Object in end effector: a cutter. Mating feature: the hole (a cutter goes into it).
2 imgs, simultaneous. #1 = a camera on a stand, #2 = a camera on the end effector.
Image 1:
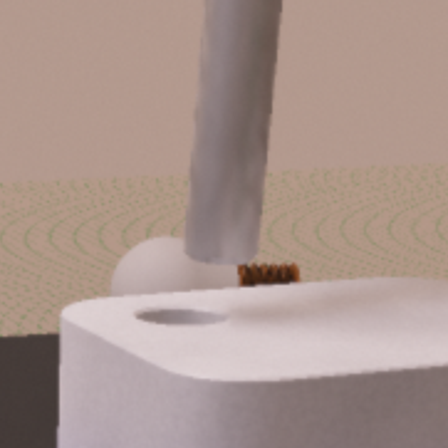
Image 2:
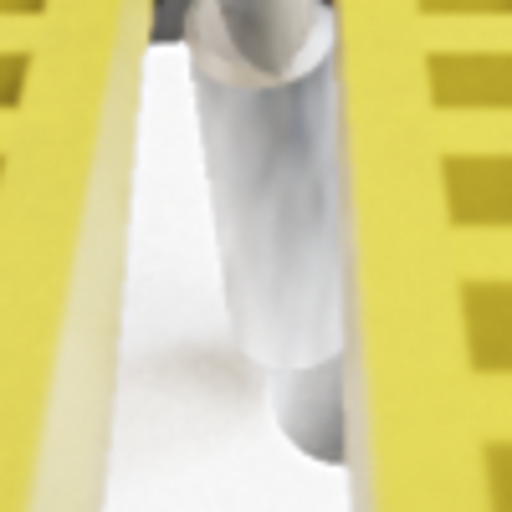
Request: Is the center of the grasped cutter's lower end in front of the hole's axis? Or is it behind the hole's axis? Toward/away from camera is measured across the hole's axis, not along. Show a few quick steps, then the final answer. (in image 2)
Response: Image 2: bottom at (292, 318), hole at (347, 393)
Image 1: bottom at (219, 259), hole at (181, 315)
Let g be the gap along the axis, d the offset away from image 2's camera, and s the offset to the right in image 2
s ≈ -3.9 mm
In image 2 it looks 5.0 mm out along the axis: 0.47 g + 0.88 d + 0.02 s = 5.0
In image 1 it looks 6.7 mm out along the axis: 0.98 g - 0.2 d - 0.07 s = 6.7
Solving: g = 7.0 mm, d = 2.0 mm
Final answer: behind
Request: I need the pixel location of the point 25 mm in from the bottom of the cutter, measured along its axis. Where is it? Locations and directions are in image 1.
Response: (239, 45)
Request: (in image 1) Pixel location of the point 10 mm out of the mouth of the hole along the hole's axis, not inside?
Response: (184, 233)
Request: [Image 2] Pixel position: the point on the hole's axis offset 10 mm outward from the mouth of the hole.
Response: (348, 322)
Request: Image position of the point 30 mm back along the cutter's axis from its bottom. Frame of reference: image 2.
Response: (263, 68)
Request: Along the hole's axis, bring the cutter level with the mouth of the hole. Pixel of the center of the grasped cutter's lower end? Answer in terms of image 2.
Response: (293, 368)
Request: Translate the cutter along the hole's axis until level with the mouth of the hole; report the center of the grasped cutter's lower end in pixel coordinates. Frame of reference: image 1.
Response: (216, 317)
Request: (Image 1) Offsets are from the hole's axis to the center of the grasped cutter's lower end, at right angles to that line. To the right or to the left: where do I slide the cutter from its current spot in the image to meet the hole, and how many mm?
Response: To the left, 4.3 mm
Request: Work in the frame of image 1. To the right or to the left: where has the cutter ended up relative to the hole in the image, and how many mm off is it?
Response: To the right, 4.3 mm
